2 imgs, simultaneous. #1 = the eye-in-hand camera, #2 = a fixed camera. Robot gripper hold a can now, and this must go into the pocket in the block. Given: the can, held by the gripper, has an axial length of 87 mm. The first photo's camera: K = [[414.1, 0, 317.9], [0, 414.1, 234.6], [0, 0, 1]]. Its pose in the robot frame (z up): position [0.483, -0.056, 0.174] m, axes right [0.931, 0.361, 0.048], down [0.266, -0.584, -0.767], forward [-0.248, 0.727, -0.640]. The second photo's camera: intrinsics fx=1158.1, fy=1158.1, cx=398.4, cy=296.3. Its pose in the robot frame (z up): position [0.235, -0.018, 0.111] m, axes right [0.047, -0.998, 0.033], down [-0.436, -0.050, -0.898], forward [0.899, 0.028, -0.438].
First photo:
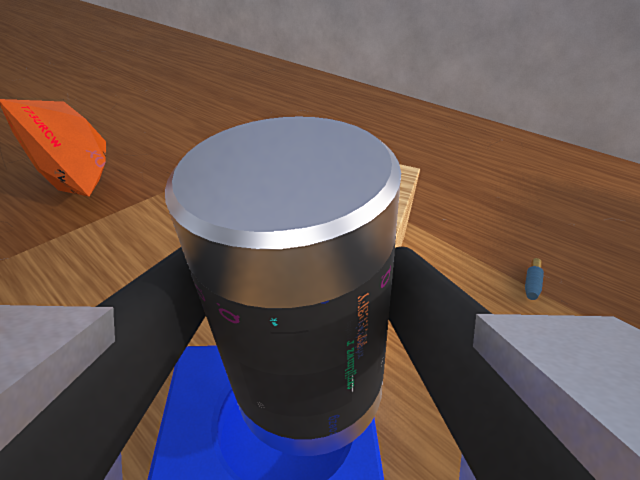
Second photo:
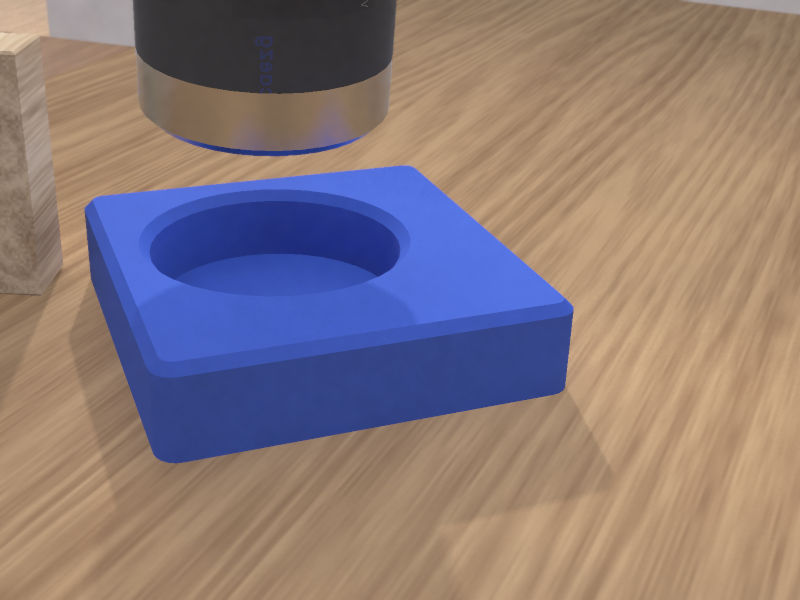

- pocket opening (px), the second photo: (276, 237)
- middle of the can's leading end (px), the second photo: (265, 108)
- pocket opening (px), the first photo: (284, 416)
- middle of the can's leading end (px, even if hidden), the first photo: (309, 383)
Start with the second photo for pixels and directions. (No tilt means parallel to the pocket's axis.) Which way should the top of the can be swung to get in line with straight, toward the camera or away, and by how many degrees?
Away from the camera, 6°
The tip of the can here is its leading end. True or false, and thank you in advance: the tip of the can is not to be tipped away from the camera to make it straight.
True
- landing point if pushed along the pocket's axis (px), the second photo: (267, 220)
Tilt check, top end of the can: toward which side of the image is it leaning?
Right
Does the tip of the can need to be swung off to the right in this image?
Yes.
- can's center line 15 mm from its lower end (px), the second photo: (265, 35)
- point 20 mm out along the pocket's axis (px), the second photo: (274, 142)
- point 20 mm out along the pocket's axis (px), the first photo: (284, 388)
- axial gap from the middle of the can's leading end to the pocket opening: 2.4 cm
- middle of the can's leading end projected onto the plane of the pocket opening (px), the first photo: (307, 417)
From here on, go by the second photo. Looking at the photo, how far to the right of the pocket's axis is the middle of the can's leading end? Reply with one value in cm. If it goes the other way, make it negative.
-0.2
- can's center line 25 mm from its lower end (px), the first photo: (304, 339)
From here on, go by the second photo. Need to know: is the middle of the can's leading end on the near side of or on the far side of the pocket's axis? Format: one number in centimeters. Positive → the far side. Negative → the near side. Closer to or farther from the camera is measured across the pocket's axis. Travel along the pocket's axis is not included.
0.9
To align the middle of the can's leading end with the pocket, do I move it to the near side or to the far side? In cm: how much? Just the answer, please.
0.9 cm to the near side
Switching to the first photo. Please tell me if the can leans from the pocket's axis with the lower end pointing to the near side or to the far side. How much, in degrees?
0 deg
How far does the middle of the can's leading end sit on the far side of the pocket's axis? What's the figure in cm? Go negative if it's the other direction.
0.0
